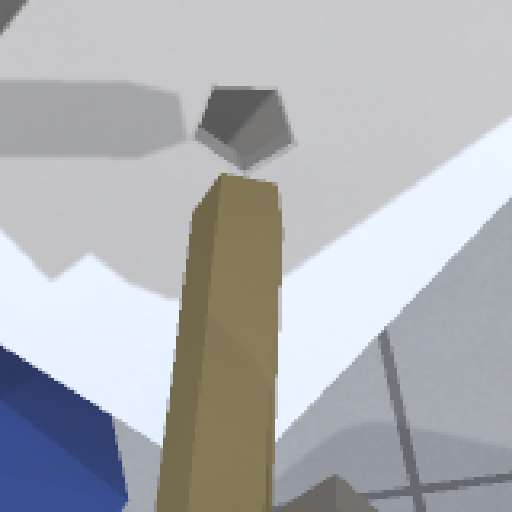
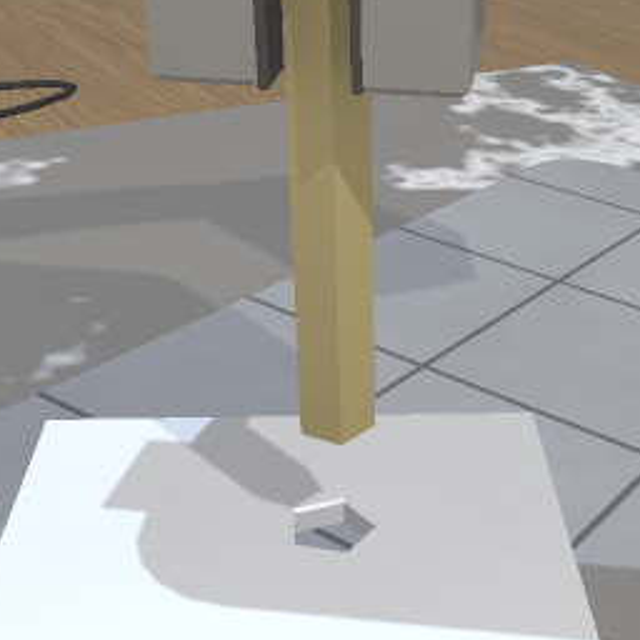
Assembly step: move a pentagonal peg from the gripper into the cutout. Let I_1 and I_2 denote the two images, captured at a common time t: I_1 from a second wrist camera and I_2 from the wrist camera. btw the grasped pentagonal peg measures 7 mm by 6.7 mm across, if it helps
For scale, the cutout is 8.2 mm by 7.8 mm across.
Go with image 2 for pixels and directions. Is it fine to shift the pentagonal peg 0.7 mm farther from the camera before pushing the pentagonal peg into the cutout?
No. Tilt the pentagonal peg's back end 3.0 degrees right and 4.2 degrees farther from the camera, pivoting on its tip. Twist it 12.3 degrees counterclockwise, as seen from its back end. Then make that move, and push it straight in.
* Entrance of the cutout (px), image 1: (243, 128)
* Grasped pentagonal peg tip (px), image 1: (241, 208)
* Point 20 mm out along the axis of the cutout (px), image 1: (223, 267)
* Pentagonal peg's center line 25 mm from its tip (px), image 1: (221, 463)
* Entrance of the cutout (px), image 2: (331, 524)
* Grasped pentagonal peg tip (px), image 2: (337, 423)
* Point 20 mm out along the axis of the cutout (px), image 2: (337, 344)
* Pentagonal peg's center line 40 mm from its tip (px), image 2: (325, 21)
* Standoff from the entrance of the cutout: 11.9 mm
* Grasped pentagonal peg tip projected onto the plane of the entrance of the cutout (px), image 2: (333, 528)
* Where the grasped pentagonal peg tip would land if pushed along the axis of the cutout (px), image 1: (251, 131)
